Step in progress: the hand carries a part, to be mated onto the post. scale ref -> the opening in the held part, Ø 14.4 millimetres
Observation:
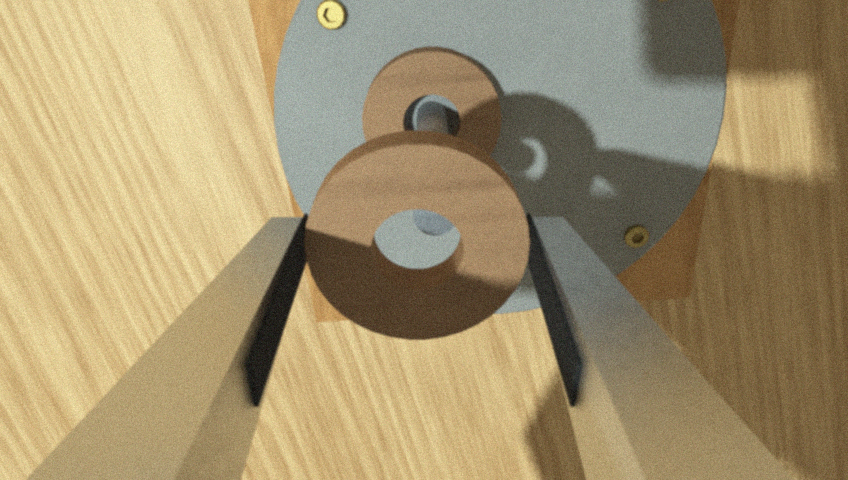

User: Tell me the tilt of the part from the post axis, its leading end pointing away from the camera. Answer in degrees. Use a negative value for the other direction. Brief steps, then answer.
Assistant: If it were straight, the part would be seen about 28° from end-on
It's seen about 28° from end-on
Its back end leans 28 - 28 = 0°
So: 0
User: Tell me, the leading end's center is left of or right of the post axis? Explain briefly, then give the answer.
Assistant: Leading end at [417, 231], post at [435, 216]
Gap along the axis ≈ 4.9 mm
Pushed straight on, it lands at [417, 218]
Its miss has a component of 17.6 px left
Scale that way ≈ 5.8 px/mm
Offset = 17.6 / 5.8 = 3.0 mm
So: Left
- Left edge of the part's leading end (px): [312, 232]
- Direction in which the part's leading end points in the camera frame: [-0.01, -0.48, 0.88]
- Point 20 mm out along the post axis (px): [437, 279]
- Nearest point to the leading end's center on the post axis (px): [435, 229]
